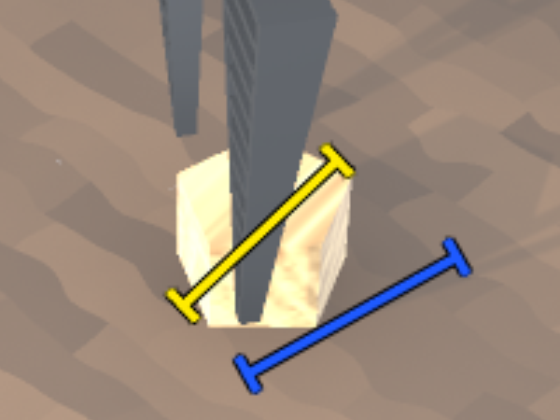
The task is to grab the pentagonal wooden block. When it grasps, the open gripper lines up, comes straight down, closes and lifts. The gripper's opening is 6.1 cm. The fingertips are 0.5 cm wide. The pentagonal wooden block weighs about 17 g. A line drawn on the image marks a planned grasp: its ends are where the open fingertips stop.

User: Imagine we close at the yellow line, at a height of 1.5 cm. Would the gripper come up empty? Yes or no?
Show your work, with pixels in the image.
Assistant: Open fingertips: [183, 305] and [337, 160]
Way in: clear.
The fingers overlap it by 1.1 cm from their tips.
Width at the pads: 3.7 cm
Once gripped, the pads press on it head-on.
Weight: about 17 g
Center of mass: [263, 235], 0.2 cm horizontally from the middle of where it's gripped
The pads can hold that.
Answer: No
